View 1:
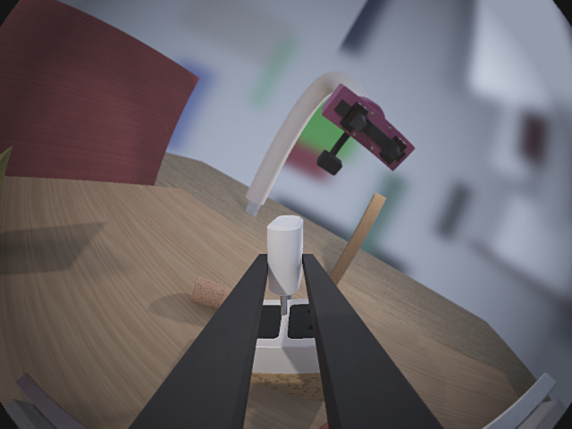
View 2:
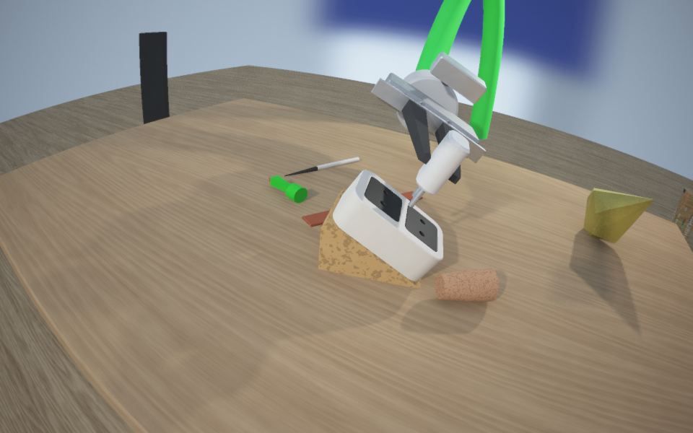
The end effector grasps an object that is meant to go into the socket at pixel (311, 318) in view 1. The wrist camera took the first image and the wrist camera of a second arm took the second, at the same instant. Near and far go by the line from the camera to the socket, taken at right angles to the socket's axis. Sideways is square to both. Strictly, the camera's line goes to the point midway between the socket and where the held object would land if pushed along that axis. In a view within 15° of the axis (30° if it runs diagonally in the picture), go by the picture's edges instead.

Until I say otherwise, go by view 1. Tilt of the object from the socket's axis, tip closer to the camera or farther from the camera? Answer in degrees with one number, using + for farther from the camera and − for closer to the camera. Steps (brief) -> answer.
If it were straight, the object would be seen about 56° from end-on
It's seen about 56° from end-on
Its rear end leans 56 - 56 = 0°
Final answer: 0
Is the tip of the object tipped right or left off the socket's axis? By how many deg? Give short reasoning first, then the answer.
Tip at (286, 305)
50 mm back along its center line: (286, 236)
If it were straight, that would be at (279, 236)
The difference has a component of 6.7 px right
At about 1.66 px/mm, that's 6.7 / 1.66 = 4.0 mm
Its rear end leans asin(4.0 / 50) = 5° that way, so its tip points left
Final answer: Left, 5°
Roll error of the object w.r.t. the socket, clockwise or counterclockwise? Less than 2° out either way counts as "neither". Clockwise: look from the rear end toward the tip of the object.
Clockwise
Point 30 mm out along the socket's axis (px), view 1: (310, 282)
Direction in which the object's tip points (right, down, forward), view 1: [0.00, 0.99, 0.17]
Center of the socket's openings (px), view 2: (384, 198)
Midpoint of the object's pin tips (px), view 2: (412, 201)
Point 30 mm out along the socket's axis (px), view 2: (410, 170)
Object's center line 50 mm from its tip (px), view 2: (452, 150)
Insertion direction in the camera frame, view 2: [-0.57, 0.66, 0.49]
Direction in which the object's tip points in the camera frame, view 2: [-0.51, 0.70, 0.50]
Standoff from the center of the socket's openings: 12.1 mm
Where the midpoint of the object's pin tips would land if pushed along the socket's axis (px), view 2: (401, 211)
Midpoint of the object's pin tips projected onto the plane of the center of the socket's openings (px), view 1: (287, 319)
